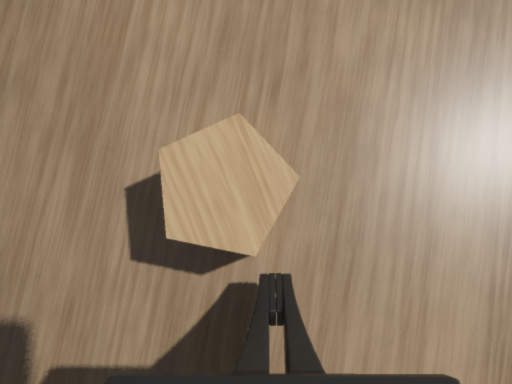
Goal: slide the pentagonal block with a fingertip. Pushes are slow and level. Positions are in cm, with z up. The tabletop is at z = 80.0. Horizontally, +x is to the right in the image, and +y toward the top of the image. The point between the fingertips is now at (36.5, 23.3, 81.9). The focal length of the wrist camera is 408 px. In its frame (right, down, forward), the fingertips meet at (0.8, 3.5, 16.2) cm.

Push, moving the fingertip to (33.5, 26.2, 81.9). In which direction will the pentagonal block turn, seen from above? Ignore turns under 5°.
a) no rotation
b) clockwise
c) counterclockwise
b

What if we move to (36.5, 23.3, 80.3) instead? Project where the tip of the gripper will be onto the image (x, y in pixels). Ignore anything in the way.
(274, 276)

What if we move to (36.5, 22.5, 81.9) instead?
(275, 300)
